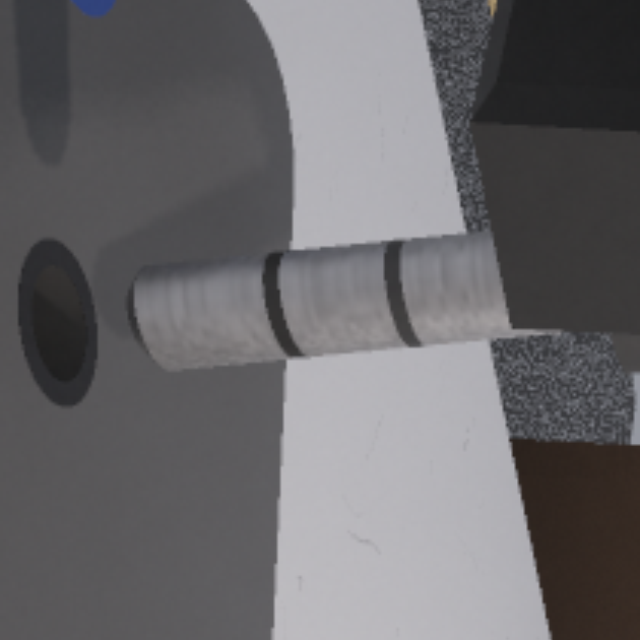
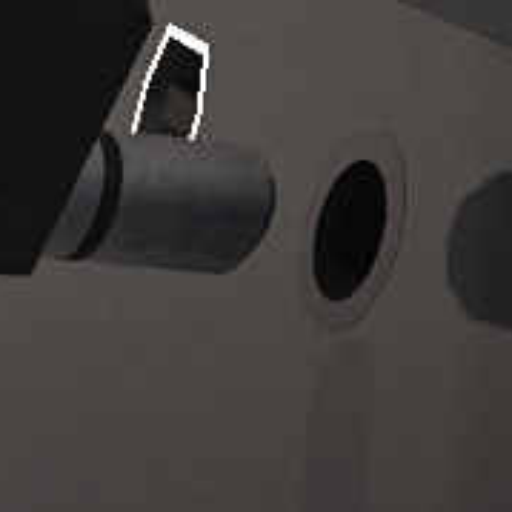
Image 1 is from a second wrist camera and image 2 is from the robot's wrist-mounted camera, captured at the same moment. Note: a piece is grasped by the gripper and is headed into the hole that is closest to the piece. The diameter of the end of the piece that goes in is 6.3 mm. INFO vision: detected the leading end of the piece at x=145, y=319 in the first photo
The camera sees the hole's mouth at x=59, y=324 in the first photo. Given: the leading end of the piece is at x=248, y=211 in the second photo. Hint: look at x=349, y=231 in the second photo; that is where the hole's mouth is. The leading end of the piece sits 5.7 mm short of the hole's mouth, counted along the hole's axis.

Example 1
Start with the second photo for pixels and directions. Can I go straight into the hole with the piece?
Not yet. Swing the piece's tail end 2.2° down in the image and 8.0° farther from the camera, pivoting on its tip. Move the piece 0.7 mm down in the image and 0.5 mm farther from the camera. Then slide it straight in.
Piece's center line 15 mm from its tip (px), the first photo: x=378, y=296
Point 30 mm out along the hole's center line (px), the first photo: x=533, y=349
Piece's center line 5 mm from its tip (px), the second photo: x=159, y=202
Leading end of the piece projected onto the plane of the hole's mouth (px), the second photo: x=357, y=217
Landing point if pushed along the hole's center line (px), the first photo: x=53, y=314
